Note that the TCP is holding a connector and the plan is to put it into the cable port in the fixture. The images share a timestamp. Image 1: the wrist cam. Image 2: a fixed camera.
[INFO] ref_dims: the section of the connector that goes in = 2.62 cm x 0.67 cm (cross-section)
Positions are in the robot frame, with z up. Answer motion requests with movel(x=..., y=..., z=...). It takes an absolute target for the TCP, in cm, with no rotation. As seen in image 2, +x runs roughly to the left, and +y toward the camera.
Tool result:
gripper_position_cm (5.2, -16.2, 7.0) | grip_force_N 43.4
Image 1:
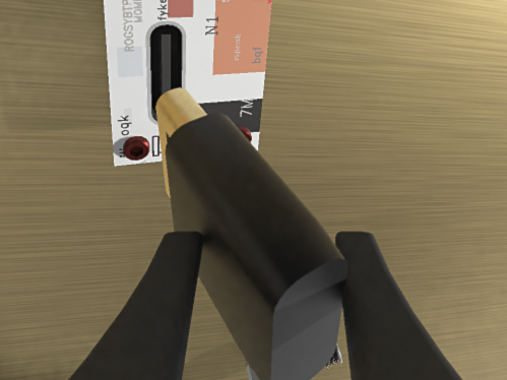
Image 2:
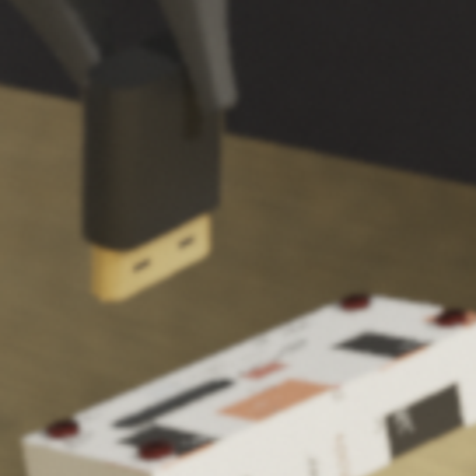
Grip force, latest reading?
43.4 N

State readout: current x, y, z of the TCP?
(5.2, -16.2, 7.0)
